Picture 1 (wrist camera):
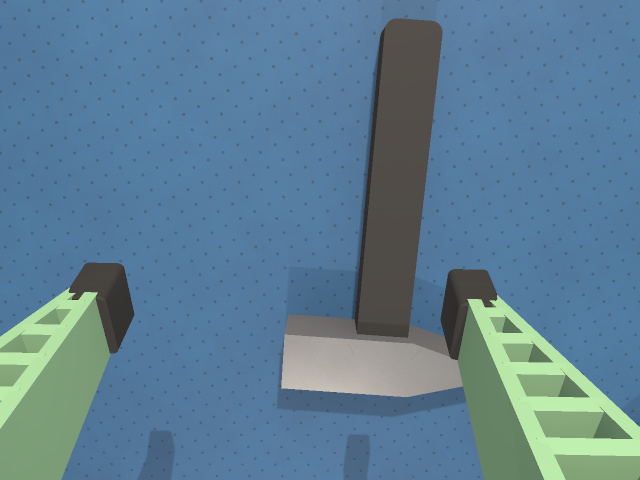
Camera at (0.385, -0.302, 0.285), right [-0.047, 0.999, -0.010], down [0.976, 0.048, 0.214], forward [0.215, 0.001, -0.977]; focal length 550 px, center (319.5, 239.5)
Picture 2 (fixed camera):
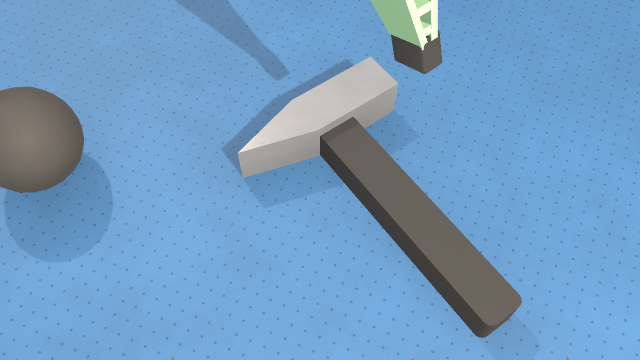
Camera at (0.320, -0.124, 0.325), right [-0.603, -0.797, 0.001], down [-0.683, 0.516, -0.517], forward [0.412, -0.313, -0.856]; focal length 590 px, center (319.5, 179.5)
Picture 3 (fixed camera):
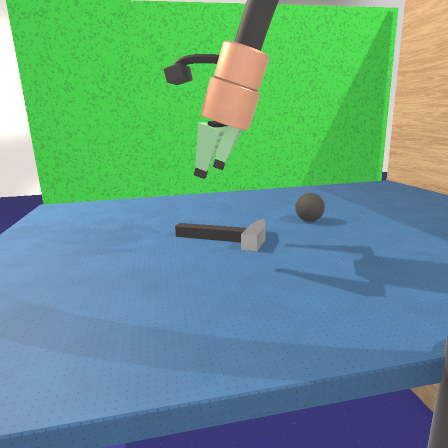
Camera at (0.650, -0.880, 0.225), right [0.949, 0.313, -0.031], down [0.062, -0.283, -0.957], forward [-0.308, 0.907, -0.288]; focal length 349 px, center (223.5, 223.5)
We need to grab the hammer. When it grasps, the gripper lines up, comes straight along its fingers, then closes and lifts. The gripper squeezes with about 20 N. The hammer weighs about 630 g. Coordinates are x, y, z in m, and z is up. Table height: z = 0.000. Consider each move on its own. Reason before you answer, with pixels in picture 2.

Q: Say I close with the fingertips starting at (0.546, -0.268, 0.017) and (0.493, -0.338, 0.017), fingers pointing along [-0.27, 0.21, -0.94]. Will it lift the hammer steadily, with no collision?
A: Open fingertips: (287, 78) and (416, 78)
Their height above the table: 0.017 m
Way in: clear.
The fingers overlap it by 0.014 m from their tips.
They meet a corner or a slope.
That's too steep for friction to hold.
Answer: No

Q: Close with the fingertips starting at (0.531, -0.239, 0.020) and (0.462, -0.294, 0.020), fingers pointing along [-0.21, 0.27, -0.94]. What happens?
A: Open fingertips: (264, 109) and (397, 137)
Their height above the table: 0.020 m
Way in: clear.
The fingers overlap it by 0.013 m from their tips.
They meet a corner or a slope.
That's too steep for friction to hold.
Answer: It slips out of the fingers as they lift.
